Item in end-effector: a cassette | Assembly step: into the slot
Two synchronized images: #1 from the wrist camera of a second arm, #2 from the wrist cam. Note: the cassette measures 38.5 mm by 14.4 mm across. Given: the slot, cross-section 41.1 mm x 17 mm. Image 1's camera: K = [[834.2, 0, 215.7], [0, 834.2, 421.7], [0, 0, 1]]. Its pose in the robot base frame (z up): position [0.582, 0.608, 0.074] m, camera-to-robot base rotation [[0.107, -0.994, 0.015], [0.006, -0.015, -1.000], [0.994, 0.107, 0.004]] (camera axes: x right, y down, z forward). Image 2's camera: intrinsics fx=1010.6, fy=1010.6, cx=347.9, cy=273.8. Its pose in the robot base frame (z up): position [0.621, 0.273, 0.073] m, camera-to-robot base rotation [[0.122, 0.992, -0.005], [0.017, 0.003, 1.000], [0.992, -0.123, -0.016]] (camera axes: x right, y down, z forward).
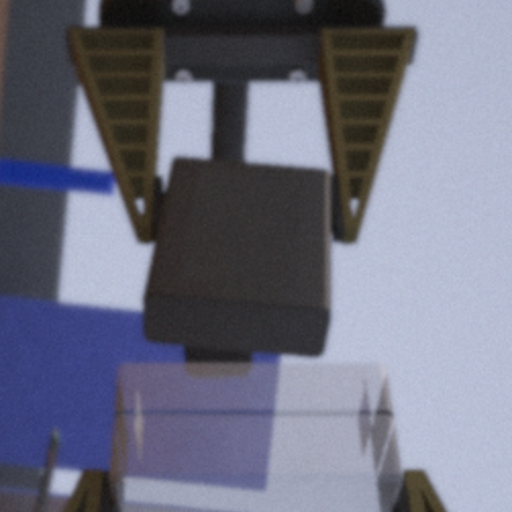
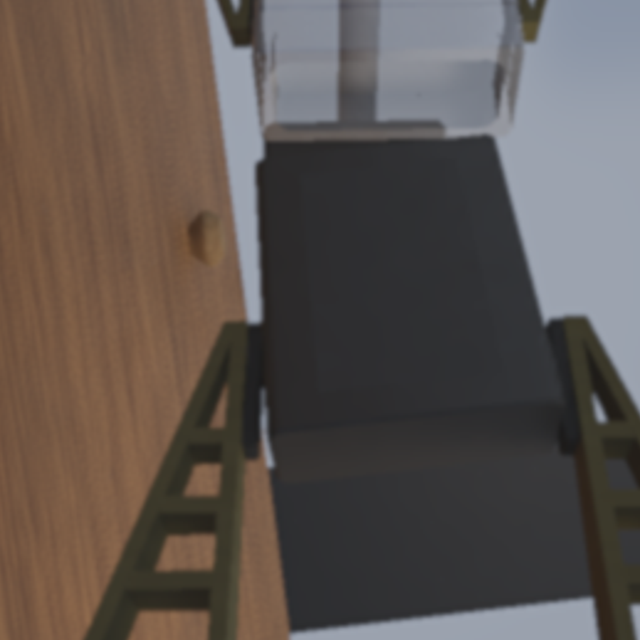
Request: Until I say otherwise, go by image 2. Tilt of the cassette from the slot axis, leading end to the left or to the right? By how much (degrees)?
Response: left, 5.0 degrees
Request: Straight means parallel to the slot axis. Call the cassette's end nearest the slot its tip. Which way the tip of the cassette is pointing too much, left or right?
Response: It points too much to the left.
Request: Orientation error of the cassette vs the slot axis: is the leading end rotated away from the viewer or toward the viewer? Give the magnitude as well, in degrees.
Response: away, 4.0 degrees
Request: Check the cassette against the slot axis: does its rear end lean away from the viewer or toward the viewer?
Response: toward
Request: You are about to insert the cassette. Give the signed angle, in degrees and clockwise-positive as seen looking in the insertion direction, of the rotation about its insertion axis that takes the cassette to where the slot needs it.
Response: +2.3°
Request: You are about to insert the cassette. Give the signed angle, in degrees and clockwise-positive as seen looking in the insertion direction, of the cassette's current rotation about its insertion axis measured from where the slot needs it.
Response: -2.3°
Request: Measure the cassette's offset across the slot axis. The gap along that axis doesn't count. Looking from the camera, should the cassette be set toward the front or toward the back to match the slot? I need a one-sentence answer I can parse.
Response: It should be set toward the back.
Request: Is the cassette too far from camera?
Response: No
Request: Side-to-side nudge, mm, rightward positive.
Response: 2 mm
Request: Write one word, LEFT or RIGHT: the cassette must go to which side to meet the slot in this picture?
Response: RIGHT
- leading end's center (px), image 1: [235, 327]
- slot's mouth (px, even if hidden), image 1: [250, 401]
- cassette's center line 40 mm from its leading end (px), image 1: [246, 210]
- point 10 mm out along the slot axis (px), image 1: [249, 359]
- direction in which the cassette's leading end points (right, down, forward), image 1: [-0.08, 0.77, -0.64]
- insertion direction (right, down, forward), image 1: [0.00, 0.81, -0.58]
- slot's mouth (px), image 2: [387, 96]
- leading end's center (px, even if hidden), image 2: [376, 175]
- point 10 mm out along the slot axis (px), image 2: [388, 138]
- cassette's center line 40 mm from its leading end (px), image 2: [407, 382]
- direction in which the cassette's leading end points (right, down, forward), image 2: [-0.09, -0.77, 0.63]
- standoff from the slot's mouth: 23 mm
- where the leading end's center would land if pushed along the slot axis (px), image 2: [373, 75]
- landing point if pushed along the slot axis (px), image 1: [236, 418]
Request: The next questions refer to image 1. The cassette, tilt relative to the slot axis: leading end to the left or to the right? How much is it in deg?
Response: left, 4.7 degrees
